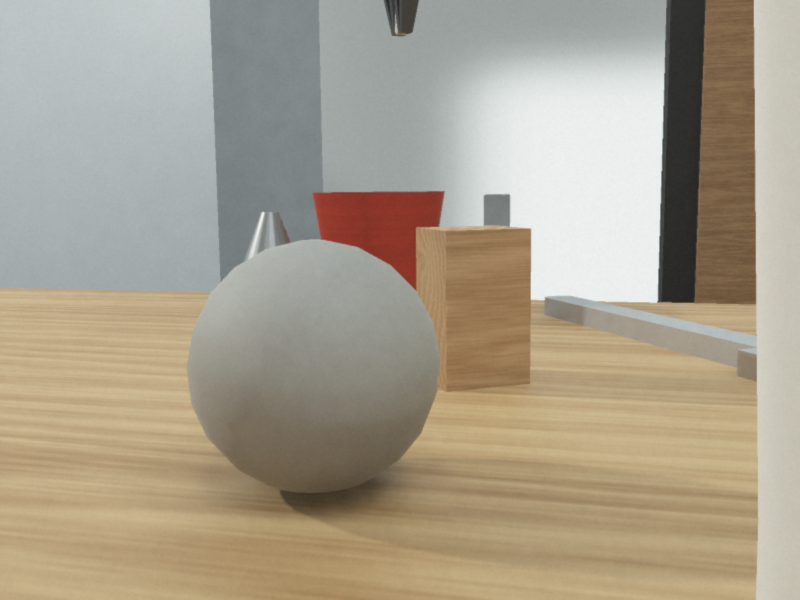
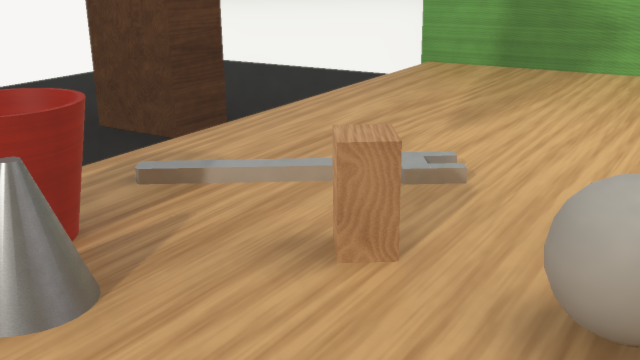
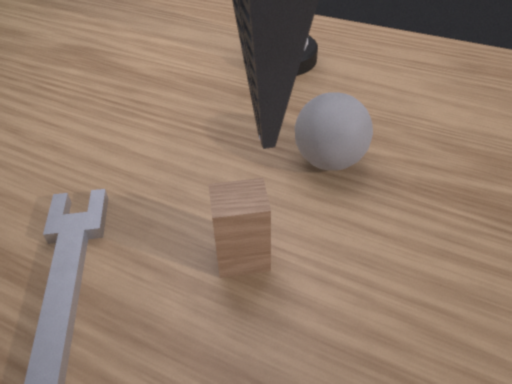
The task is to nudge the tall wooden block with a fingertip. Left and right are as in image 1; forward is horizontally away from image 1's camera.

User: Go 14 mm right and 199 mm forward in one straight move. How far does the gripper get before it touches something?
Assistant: All the way
